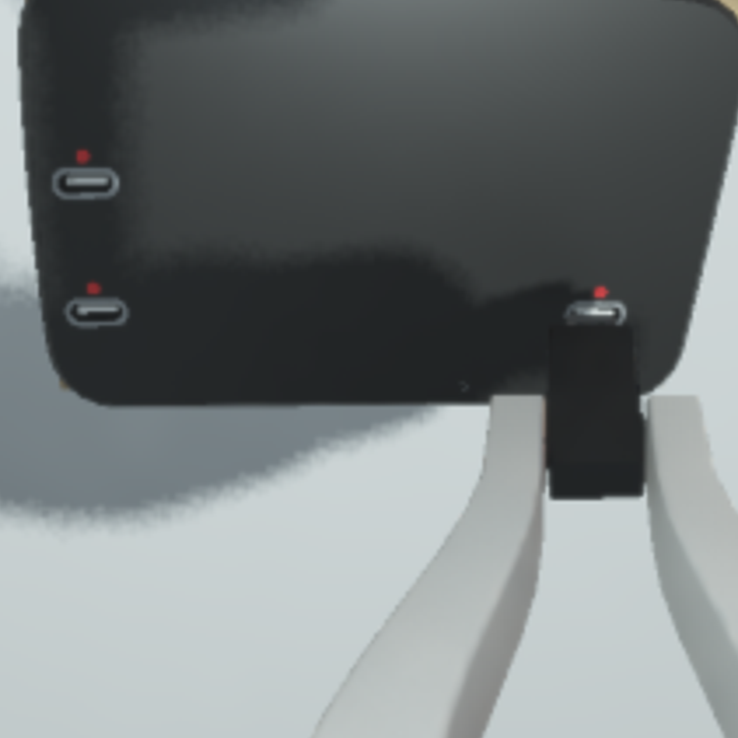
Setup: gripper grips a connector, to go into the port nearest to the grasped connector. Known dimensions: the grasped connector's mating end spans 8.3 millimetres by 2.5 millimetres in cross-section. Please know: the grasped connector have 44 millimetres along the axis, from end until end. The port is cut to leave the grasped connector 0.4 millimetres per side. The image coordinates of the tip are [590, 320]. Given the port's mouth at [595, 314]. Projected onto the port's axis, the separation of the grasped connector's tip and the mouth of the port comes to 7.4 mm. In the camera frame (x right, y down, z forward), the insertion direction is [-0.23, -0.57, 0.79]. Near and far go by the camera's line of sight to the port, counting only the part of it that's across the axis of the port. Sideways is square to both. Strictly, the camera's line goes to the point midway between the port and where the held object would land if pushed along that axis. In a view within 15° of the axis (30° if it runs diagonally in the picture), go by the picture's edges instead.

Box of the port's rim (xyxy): [570, 305, 620, 322]
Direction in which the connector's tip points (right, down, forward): [0.00, -0.54, 0.84]
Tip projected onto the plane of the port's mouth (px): [579, 299]
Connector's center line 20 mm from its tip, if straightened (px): [624, 386]
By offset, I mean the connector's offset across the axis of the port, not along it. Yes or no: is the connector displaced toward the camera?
Yes
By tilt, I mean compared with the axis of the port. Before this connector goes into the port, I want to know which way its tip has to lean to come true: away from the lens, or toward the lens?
Toward the lens
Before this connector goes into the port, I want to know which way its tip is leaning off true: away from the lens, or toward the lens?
Away from the lens
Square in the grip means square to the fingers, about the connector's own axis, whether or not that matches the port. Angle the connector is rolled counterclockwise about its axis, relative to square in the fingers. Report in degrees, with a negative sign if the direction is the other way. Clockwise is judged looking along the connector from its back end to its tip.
2
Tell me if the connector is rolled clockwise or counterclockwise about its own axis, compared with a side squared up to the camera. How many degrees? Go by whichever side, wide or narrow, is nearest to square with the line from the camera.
1° clockwise
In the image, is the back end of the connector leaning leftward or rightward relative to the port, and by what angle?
Leftward, 11°
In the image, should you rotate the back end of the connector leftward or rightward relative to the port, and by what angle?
Rightward, 11°
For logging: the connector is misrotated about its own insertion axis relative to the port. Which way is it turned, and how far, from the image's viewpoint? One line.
counterclockwise 10 degrees
